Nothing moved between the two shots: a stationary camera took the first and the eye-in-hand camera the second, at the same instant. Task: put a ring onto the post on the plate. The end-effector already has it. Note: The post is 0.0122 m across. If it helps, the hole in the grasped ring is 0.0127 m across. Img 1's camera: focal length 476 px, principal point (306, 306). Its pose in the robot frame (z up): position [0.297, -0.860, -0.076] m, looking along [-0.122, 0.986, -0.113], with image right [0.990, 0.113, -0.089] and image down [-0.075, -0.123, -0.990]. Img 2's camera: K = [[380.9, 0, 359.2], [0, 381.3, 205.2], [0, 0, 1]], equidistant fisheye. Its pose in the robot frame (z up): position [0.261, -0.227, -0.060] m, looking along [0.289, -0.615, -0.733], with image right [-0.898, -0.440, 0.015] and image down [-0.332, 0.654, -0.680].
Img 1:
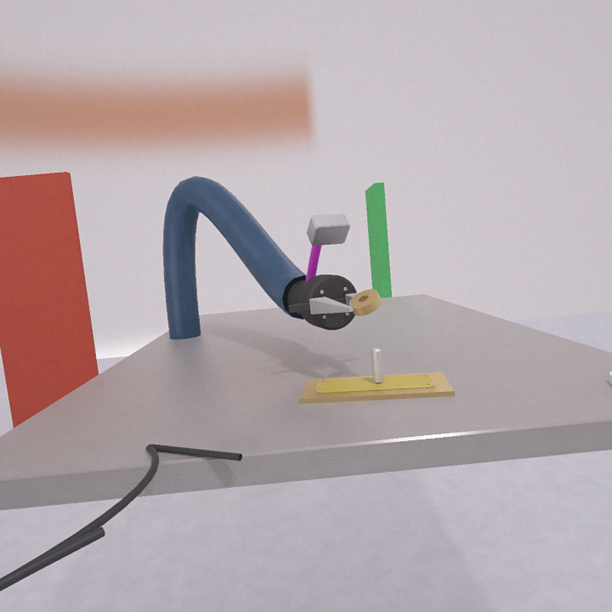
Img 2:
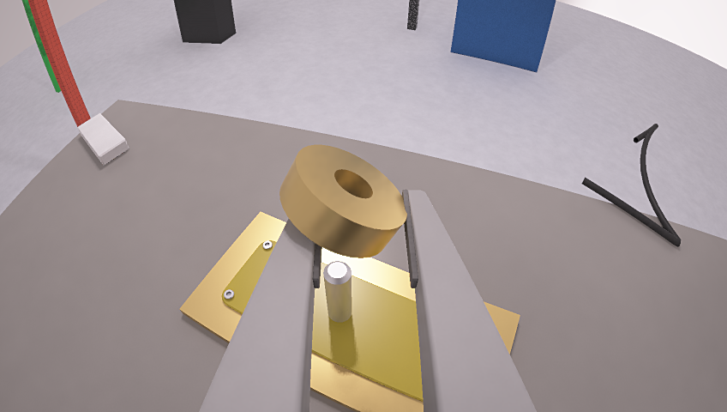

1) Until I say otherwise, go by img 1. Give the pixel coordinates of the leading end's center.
(367, 306)
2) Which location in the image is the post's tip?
(376, 348)
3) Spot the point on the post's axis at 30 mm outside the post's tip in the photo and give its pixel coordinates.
(374, 323)
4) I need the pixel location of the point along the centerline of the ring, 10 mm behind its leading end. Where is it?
(364, 299)
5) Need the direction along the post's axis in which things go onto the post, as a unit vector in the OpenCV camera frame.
[0.09, 0.99, 0.11]
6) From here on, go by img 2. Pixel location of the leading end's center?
(335, 212)
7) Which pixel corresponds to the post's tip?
(337, 270)
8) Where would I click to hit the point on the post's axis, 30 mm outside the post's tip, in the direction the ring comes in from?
(334, 224)
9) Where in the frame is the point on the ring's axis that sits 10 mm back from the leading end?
(350, 188)
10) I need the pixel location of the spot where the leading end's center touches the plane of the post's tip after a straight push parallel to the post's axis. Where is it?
(339, 293)
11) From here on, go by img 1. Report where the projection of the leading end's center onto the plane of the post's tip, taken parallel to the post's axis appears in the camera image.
(370, 347)
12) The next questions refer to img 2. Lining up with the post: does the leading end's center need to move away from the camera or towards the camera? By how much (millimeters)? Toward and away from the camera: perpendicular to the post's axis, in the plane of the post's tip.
12 mm away
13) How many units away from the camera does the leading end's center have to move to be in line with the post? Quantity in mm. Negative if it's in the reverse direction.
12
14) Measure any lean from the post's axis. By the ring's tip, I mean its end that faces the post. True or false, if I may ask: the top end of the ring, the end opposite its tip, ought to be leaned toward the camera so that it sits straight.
True
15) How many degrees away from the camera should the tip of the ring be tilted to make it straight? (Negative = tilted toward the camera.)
10°
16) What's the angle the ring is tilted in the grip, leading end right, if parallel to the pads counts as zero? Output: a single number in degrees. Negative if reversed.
-29
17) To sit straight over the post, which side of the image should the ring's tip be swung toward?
Right
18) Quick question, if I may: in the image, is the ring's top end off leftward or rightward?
It is off 29° rightward.
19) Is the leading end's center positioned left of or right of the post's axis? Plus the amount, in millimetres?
0 mm
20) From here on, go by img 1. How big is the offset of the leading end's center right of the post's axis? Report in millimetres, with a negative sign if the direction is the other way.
-6
